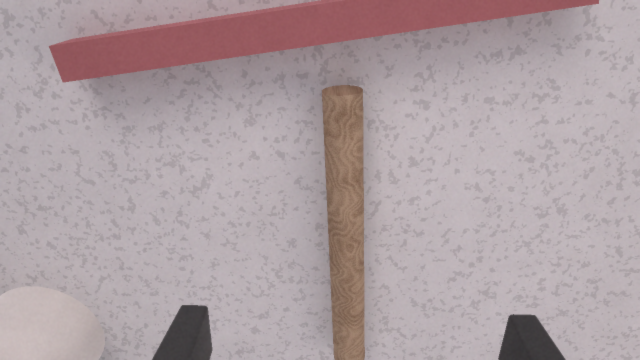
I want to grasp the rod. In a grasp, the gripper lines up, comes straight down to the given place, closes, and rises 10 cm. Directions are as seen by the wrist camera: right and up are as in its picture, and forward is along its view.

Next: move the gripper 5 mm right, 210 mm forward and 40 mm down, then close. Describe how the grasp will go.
It's held firmly, and lifts cleanly.
